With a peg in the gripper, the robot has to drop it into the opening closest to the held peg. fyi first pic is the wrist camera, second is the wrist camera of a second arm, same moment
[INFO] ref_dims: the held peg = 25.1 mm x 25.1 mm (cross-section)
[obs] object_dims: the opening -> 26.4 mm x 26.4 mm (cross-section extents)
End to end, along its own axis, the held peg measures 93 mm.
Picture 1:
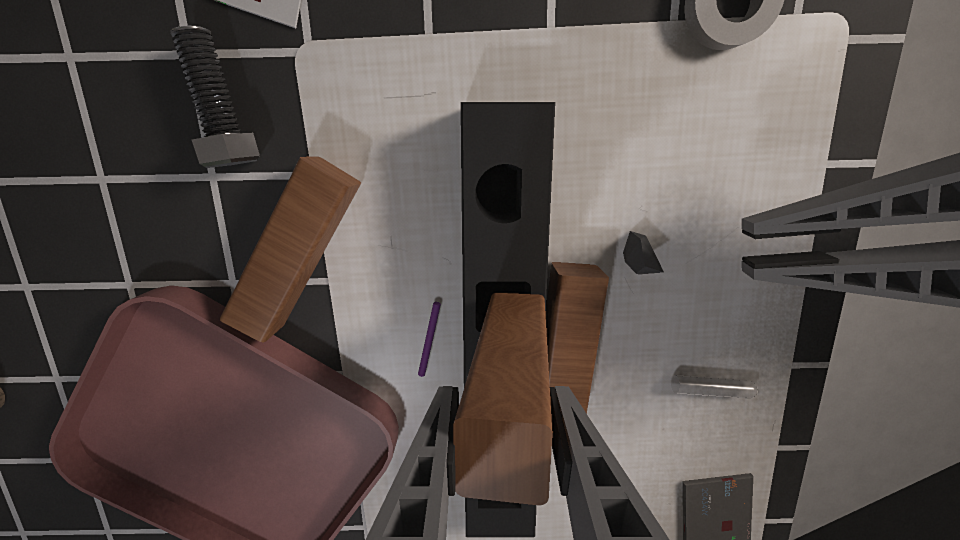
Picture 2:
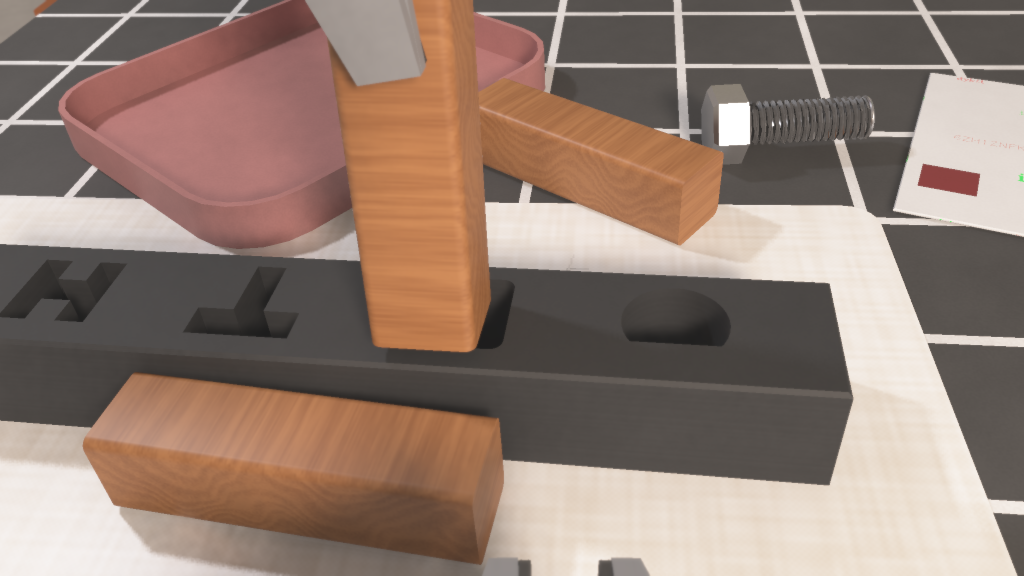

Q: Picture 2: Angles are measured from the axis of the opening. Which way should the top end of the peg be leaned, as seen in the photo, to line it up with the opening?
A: Left
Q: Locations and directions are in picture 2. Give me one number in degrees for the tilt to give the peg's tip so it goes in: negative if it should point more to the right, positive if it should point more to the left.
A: -2°
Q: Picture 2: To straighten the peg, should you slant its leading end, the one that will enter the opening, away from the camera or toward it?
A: away
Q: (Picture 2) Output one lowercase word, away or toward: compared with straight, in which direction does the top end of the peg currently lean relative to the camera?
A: away
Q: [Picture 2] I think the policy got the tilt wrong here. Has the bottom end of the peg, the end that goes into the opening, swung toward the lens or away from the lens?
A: toward
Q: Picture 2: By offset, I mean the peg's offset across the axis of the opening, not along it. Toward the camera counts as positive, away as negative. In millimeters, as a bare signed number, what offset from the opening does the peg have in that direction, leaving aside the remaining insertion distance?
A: 5.2
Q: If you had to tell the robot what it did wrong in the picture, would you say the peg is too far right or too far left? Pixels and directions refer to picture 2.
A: I'd say it's too far left.
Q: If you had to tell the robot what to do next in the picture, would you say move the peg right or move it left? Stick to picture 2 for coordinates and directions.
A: I'd say move it right.
